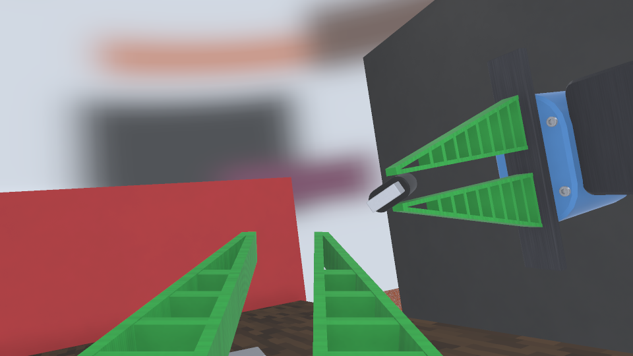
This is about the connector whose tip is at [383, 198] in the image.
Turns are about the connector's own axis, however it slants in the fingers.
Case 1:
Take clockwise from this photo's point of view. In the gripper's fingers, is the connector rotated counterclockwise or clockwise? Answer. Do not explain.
counterclockwise
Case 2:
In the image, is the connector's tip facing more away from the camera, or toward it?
toward
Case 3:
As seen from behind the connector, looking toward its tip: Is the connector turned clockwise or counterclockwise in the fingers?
clockwise
